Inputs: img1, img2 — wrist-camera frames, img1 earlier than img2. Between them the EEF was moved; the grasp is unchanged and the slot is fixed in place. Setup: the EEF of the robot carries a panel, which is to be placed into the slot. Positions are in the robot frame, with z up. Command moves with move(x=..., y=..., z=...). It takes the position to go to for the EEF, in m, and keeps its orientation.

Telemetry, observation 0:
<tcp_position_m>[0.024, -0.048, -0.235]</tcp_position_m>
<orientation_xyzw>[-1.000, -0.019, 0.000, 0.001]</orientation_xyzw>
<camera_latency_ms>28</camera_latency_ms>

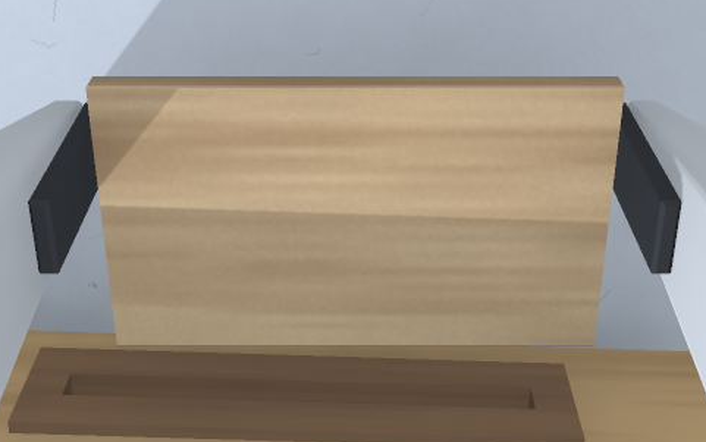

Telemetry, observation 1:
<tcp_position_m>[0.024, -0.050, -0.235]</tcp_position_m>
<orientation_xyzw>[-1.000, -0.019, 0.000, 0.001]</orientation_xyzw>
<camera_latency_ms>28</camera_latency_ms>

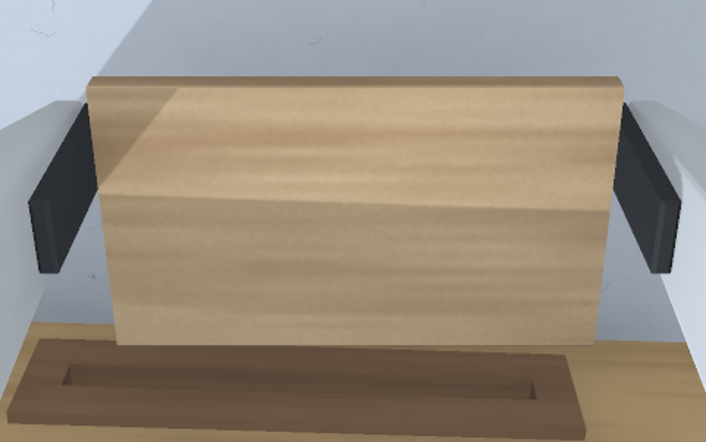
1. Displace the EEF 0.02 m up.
move(x=0.024, y=-0.050, z=-0.215)

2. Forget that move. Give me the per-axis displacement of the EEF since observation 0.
[0.000, -0.002, 0.000]

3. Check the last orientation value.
[-1.000, -0.019, 0.000, 0.001]
